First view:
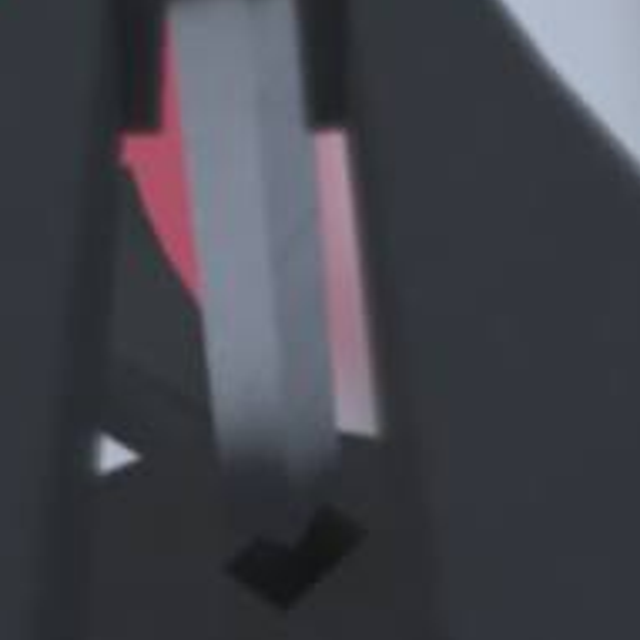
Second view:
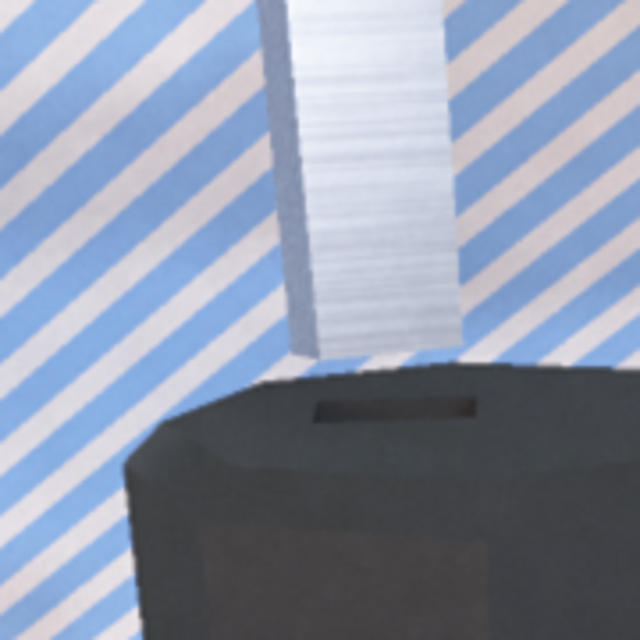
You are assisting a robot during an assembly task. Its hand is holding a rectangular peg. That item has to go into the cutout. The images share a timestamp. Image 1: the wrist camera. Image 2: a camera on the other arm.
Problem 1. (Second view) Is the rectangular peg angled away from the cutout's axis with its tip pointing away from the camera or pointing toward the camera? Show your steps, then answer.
If it were straight, the rectangular peg would be seen about 81° from end-on
It's seen about 85° from end-on
Its tail end leans 85 - 81 = 4° away from the camera, so its tip points toward the camera
=> Toward
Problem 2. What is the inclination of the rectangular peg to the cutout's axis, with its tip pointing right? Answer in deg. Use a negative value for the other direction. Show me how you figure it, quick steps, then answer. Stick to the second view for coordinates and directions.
Tip at (376, 350)
10 mm back along its center line: (362, 175)
If it were straight, that would be at (368, 175)
The difference has a component of 6.1 px left
At about 17.04 px/mm, that's 6.1 / 17.04 = 0.4 mm
Its tail end leans asin(0.4 / 10) = 2° that way, so its tip points right
=> +2
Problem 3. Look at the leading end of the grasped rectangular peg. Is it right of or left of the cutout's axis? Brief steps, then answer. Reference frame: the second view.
Tip at (376, 350), cutout at (397, 409)
Gap along the axis ≈ 3.9 mm
Pushed straight in, it lands at (379, 414)
Its miss has a component of 17.9 px left
Scale that way ≈ 15.99 px/mm
Offset = 17.9 / 15.99 = 1.1 mm
=> Left
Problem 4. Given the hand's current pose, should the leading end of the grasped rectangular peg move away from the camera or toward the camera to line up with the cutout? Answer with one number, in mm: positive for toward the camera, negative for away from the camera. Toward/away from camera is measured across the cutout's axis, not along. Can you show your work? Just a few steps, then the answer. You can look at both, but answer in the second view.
The second view: tip at (376, 350), cutout at (397, 409)
The first view: tip at (284, 496), cutout at (296, 550)
Let g be the gap along the axis, d the offset away from the second view's camera, and s the offset to the right in the second view
s ≈ -1.1 mm
In the second view it looks 3.5 mm out along the axis: 0.98 g + 0.19 d = 3.5
In the first view it looks 4.1 mm out along the axis: 0.71 g - 0.55 d - 0.43 s = 4.1
Solving: g = 3.9 mm, d = -1.6 mm
=> -1.6
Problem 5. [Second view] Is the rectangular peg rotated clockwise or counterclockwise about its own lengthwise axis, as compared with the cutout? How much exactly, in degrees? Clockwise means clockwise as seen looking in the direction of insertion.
Counterclockwise, 19°
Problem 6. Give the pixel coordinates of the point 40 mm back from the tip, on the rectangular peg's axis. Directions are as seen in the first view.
(244, 67)
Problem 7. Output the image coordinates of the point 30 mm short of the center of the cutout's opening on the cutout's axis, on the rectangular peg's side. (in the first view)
(237, 241)
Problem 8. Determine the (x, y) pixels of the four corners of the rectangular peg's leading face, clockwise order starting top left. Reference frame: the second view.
(291, 354), (428, 341), (463, 346), (320, 360)
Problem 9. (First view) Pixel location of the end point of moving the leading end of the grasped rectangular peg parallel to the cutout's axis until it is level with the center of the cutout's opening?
(291, 532)
